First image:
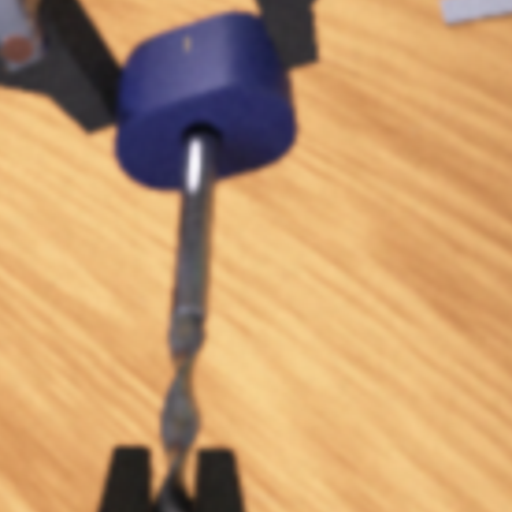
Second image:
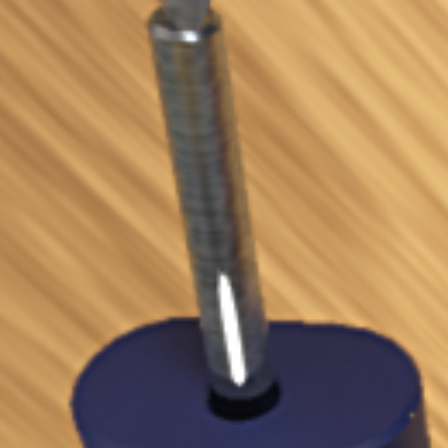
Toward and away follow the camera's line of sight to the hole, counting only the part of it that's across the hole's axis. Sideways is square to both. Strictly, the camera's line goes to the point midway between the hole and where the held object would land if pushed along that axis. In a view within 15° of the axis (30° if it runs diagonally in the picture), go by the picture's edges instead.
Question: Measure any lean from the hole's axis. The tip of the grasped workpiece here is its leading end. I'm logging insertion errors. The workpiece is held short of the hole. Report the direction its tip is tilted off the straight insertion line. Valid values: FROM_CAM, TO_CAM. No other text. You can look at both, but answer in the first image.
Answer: TO_CAM

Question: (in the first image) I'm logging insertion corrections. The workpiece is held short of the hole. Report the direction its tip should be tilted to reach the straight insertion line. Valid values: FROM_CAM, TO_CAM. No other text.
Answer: FROM_CAM

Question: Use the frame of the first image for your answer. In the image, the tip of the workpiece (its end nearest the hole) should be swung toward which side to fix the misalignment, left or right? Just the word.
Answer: left

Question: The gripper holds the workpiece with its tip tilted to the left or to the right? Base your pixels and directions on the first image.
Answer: The tip is tilted to the right.

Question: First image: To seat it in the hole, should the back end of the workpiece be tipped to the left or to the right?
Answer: right
